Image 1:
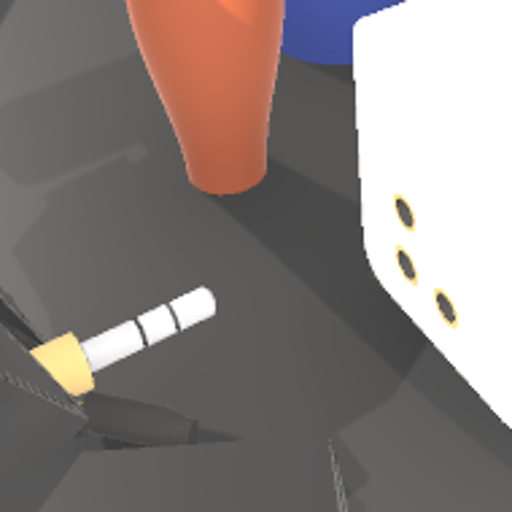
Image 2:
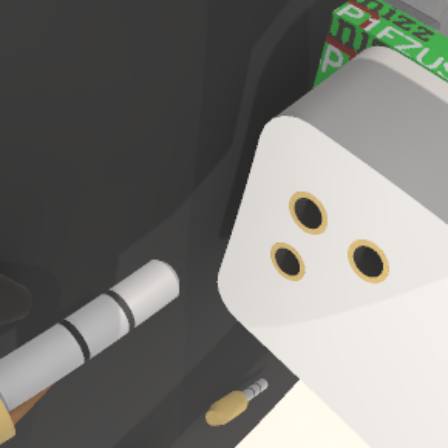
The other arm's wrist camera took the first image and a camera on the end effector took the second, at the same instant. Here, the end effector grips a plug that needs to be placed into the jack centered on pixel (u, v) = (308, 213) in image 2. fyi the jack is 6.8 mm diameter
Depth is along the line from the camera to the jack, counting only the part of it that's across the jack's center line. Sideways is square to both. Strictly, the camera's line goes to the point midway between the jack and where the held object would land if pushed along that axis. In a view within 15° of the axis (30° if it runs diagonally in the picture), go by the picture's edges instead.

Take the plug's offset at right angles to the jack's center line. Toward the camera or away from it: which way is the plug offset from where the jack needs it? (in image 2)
Toward

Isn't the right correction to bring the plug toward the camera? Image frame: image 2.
No

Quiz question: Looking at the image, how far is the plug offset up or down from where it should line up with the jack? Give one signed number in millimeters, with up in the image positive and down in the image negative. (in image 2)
+6.4 mm

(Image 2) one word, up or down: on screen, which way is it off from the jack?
up
